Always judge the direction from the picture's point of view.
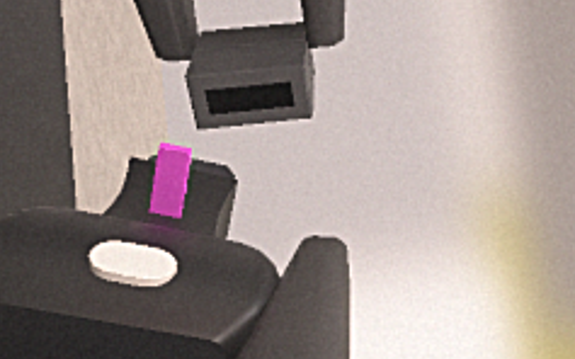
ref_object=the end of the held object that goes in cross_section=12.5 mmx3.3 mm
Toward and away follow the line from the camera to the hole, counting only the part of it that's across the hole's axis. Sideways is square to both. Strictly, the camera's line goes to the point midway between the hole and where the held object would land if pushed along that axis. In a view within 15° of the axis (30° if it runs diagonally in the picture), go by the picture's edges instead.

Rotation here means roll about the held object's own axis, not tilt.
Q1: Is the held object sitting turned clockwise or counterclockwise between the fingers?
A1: Clockwise

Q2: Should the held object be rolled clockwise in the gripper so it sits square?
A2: No
